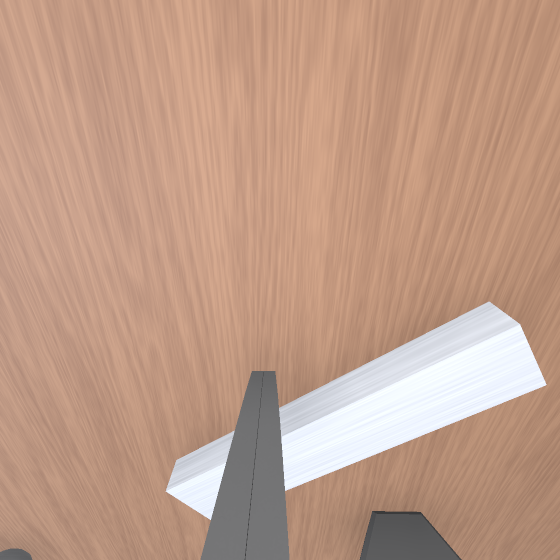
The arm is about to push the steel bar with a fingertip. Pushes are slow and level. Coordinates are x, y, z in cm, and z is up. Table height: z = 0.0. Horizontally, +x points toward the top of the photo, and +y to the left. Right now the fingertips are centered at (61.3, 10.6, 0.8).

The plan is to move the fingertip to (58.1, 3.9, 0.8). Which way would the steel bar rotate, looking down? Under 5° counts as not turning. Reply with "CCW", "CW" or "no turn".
CW

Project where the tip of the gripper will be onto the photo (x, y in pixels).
(384, 423)

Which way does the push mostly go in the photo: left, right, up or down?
right

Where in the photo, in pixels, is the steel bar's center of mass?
(326, 429)
